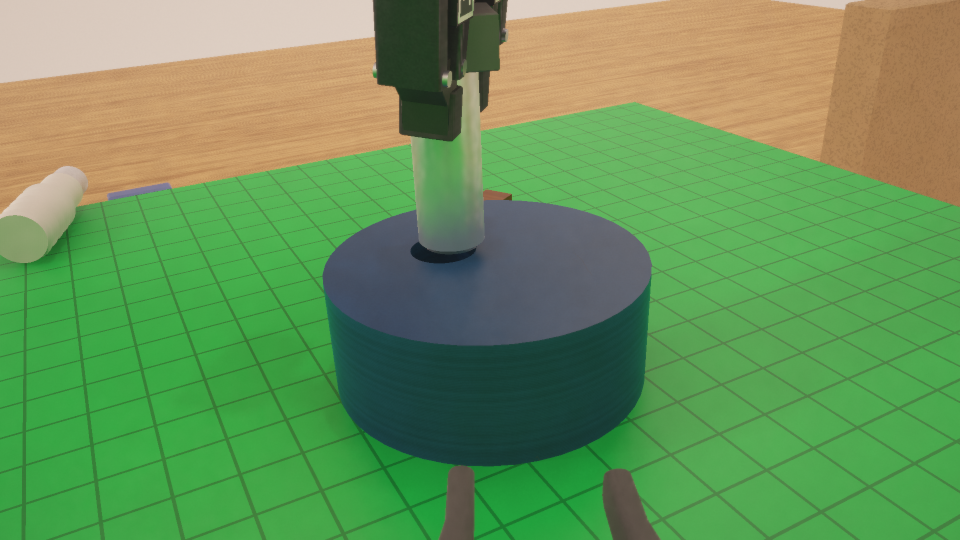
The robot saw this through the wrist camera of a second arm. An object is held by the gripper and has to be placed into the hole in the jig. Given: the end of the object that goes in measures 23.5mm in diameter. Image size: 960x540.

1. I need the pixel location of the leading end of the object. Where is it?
x=452, y=242
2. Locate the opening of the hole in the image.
x=443, y=248
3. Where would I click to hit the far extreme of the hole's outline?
x=442, y=235
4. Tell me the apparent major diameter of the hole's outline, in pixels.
66
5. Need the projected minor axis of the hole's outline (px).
27
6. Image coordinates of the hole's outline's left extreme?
x=410, y=250
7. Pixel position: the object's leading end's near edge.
x=452, y=254
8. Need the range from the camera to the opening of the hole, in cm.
27.8 cm
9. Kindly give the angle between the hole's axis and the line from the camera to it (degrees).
65
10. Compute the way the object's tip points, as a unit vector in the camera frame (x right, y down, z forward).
[0.04, 0.89, 0.44]
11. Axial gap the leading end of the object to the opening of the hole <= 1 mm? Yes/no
No
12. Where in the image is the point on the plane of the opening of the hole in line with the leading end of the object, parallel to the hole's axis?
x=452, y=249
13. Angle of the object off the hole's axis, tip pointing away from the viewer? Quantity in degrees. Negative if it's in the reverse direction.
0
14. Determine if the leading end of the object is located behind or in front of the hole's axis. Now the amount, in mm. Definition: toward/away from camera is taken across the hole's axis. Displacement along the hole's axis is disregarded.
1 mm in front
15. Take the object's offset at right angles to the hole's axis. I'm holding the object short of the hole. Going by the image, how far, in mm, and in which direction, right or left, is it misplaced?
3 mm, right
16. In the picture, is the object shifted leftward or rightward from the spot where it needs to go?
It's shifted rightward.
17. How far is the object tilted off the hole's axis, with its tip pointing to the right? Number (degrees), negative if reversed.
0
